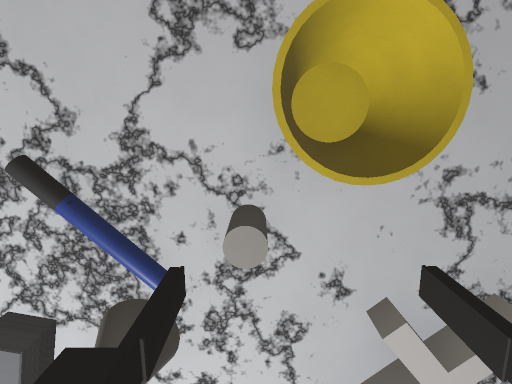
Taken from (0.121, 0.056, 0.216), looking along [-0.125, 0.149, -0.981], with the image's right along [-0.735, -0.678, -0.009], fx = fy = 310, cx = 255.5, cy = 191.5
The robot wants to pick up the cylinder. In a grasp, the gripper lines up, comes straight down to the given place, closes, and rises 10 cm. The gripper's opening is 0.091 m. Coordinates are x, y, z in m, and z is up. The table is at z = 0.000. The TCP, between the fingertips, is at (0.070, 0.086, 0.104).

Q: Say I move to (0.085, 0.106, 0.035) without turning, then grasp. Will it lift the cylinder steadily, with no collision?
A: Yes

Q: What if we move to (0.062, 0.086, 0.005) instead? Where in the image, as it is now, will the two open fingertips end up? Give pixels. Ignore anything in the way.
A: (226, 221) and (355, 220)

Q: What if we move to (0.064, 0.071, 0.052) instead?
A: (232, 223) and (398, 222)

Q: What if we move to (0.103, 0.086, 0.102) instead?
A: (119, 222) and (357, 221)

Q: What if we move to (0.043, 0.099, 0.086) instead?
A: (220, 316) and (417, 316)

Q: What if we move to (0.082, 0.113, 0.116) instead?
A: (103, 326) and (356, 326)

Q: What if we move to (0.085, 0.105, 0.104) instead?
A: (124, 288) and (356, 287)

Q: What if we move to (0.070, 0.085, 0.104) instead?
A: (187, 278) and (422, 277)

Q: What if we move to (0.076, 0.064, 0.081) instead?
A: (218, 215) and (421, 214)
